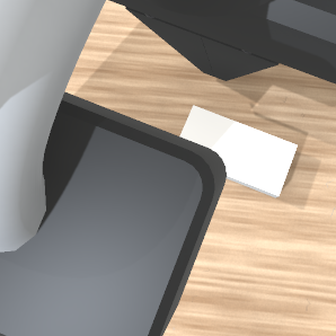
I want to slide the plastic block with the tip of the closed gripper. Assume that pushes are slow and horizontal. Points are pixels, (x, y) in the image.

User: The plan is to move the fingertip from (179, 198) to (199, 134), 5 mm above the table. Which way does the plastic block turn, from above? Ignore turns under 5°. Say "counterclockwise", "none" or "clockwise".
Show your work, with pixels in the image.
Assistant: In the image, it goes mostly up.
The center of mass is at (234, 152).
The push's line passes left of the center of mass.
Pushing up, left of the center of mass, turns it clockwise.
Answer: clockwise
